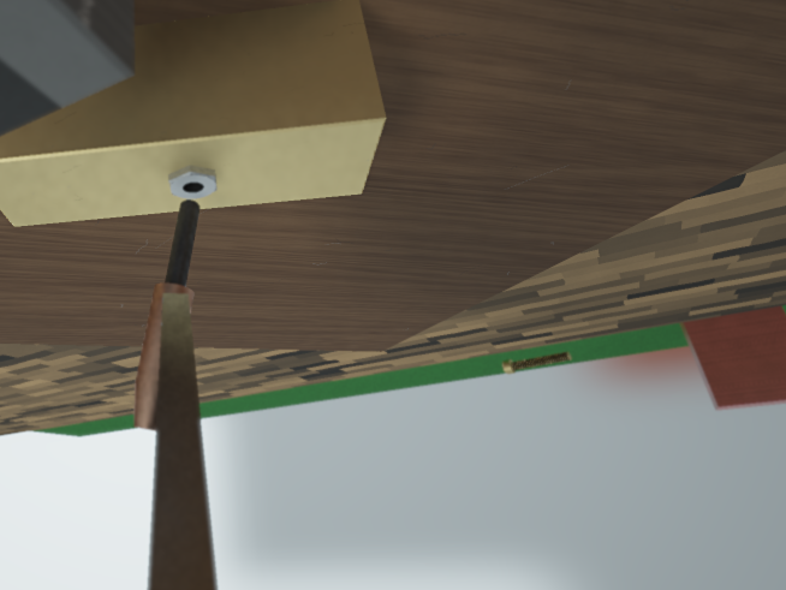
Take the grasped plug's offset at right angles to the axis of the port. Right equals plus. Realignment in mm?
0.6 mm
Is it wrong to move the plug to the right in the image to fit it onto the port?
No
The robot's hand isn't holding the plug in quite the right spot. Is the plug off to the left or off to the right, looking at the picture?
It's off to the left.
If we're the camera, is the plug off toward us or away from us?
away from us
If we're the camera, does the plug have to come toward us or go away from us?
toward us
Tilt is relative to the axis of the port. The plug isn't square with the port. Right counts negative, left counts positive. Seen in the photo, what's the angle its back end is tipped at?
13°
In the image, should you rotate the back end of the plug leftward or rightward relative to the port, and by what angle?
Rightward, 13°
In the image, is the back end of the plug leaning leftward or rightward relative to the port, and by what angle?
Leftward, 13°
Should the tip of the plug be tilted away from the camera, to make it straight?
Yes
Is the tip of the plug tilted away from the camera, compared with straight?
No
